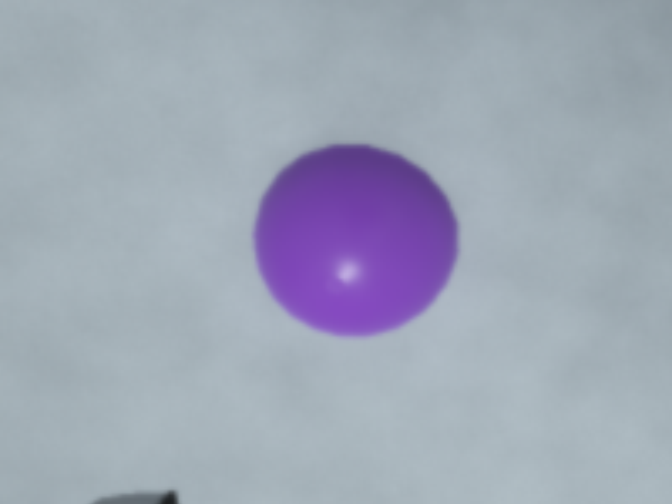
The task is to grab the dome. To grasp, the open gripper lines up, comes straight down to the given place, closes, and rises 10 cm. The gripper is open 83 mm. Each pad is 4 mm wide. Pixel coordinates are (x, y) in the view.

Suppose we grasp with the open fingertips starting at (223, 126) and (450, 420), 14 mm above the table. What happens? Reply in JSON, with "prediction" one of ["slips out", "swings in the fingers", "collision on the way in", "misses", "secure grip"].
{"prediction": "slips out"}
